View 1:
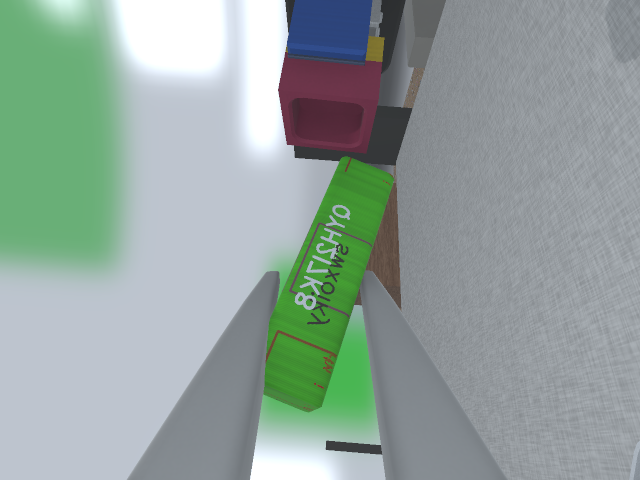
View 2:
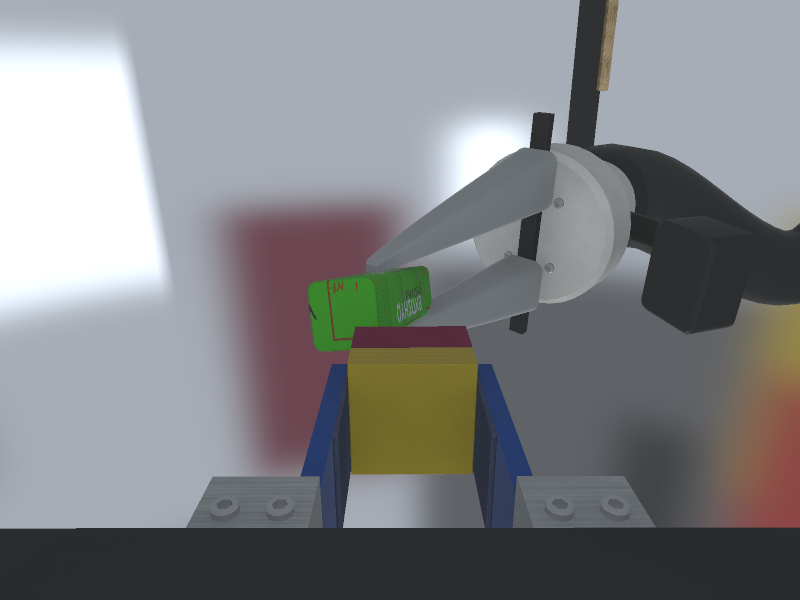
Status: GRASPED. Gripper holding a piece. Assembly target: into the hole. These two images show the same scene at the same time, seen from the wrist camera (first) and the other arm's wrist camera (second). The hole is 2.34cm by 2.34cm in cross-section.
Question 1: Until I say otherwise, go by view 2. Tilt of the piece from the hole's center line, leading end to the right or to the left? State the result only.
left

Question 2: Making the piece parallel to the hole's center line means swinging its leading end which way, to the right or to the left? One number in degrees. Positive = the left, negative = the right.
-15.7

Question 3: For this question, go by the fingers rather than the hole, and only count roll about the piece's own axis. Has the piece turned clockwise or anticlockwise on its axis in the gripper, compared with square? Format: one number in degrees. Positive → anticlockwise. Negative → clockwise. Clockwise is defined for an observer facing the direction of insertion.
-11.8

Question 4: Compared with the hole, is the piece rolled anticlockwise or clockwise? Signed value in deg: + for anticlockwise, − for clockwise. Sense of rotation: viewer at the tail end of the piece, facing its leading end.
-7.6

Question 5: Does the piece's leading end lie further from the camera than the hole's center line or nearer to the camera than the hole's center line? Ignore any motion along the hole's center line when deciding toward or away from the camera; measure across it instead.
nearer

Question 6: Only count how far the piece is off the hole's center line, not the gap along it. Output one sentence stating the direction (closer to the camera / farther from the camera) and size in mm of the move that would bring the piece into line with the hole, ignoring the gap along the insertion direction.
Move it 13 mm farther from the camera.

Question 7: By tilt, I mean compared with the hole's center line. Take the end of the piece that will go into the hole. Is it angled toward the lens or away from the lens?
Toward the lens

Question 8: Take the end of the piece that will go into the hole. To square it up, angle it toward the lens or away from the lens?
Away from the lens
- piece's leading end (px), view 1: (361, 181)
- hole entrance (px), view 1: (327, 125)
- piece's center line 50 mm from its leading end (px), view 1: (317, 296)
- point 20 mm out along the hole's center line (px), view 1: (319, 178)
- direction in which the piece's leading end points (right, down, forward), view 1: [0.33, -0.80, 0.51]
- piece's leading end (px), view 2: (342, 315)
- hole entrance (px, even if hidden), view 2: (410, 376)
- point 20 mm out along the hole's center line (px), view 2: (408, 347)
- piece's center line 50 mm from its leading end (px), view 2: (388, 298)
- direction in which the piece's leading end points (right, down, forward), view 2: [-0.25, 0.10, -0.96]
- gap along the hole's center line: 10 mm
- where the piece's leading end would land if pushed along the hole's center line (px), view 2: (339, 327)
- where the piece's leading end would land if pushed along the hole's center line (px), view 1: (364, 159)

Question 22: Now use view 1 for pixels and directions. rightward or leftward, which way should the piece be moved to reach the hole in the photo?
leftward

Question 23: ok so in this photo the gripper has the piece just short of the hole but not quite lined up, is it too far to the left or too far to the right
too far to the right
